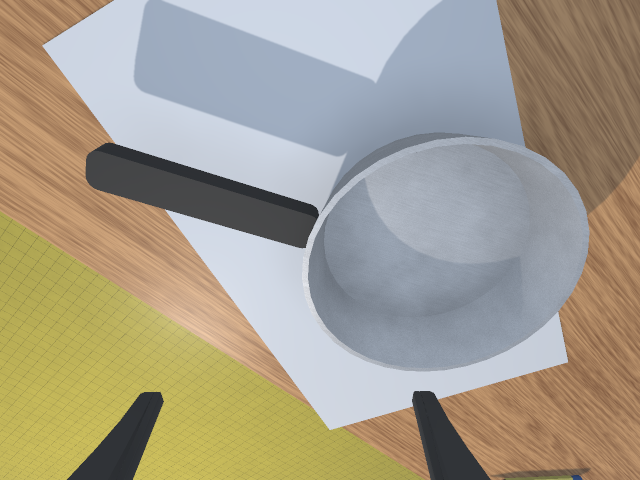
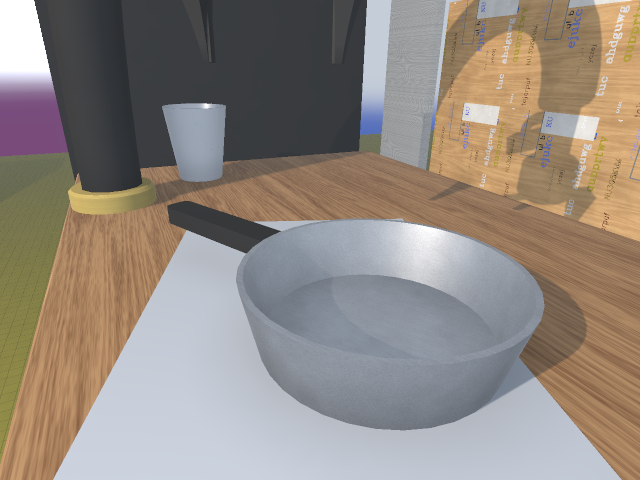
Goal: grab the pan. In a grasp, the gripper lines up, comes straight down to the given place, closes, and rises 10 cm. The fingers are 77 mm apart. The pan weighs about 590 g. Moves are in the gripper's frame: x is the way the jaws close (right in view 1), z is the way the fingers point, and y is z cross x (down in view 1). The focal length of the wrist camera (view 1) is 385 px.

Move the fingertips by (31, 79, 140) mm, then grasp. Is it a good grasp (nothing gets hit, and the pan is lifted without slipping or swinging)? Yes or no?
No
